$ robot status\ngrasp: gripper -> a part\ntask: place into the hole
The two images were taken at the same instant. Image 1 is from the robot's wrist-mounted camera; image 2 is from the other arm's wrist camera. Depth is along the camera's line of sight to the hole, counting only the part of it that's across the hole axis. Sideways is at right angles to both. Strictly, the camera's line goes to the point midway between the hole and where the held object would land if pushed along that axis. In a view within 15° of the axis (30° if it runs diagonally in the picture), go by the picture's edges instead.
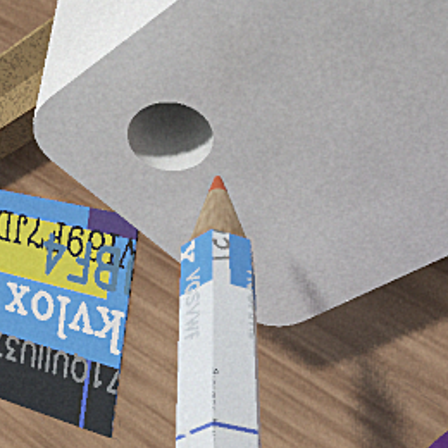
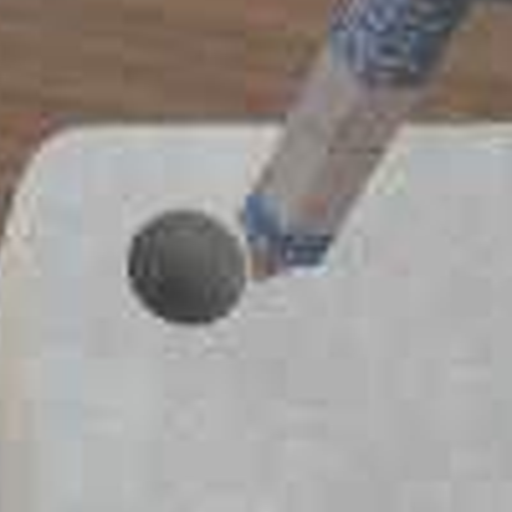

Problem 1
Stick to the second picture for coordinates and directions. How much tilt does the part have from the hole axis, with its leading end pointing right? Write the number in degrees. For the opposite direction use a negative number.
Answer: -1

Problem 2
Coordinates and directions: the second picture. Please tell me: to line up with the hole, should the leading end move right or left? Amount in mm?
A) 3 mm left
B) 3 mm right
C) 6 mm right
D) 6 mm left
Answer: D

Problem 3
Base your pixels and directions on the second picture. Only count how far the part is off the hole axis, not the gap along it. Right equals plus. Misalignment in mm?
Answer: 6 mm

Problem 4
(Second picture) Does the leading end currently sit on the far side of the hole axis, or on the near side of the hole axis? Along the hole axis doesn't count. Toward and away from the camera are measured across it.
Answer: near side

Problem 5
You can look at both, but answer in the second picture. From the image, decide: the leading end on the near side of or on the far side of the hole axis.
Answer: near side
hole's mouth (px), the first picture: [170, 137]
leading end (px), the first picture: [217, 178]
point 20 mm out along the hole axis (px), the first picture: [164, 247]
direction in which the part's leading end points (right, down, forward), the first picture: [-0.02, -0.82, 0.57]
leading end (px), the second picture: [258, 276]
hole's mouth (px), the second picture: [187, 267]
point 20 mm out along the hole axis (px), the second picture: [222, 187]
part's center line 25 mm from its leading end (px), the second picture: [314, 173]
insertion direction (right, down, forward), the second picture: [-0.11, 0.56, 0.82]
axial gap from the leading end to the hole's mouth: 8 mm
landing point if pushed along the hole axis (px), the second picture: [243, 306]
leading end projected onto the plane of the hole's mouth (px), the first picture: [218, 137]
